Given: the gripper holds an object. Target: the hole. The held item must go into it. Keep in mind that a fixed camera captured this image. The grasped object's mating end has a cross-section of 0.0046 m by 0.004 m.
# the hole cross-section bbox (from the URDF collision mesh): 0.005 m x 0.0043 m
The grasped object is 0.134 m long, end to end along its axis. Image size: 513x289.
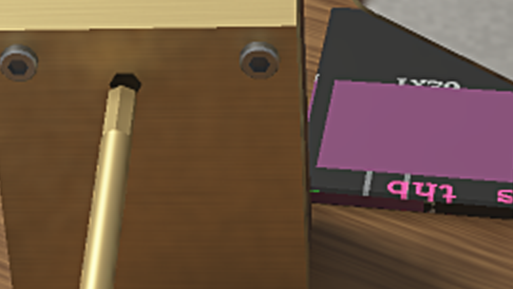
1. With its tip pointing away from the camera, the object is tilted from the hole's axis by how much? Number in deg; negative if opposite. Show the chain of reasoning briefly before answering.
If it were straight, the object would be seen about 36° from end-on
It's seen about 43° from end-on
Its back end leans 43 - 36 = 7° farther from the camera, so its tip points closer to the camera
Final answer: -7
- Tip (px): (123, 95)
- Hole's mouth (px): (125, 84)
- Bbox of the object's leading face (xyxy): [109, 84, 136, 105]
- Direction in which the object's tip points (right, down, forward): [0.17, -0.61, 0.78]
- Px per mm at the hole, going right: 6.7
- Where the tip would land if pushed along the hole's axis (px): (123, 89)
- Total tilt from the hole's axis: 7°
